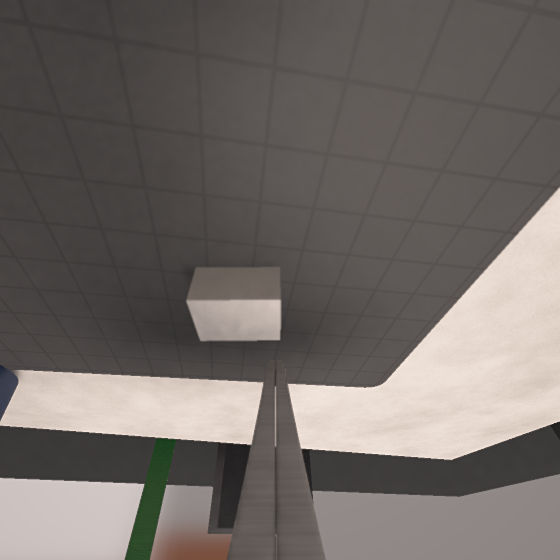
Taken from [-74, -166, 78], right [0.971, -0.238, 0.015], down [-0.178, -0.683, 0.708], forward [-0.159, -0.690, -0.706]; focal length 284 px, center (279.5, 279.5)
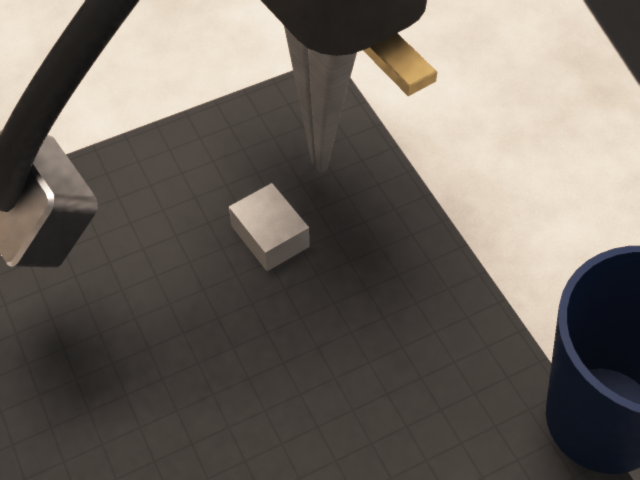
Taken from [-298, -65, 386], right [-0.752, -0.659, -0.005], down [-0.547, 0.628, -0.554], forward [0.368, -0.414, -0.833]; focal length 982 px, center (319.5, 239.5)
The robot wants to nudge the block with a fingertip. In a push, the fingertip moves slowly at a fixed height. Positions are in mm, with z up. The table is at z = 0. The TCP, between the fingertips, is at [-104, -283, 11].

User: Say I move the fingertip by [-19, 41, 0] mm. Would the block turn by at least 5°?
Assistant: Yes.

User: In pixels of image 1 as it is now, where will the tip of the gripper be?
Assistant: [200, 315]

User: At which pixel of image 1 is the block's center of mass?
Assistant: [239, 304]

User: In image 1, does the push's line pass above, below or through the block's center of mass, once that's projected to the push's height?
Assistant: Below it
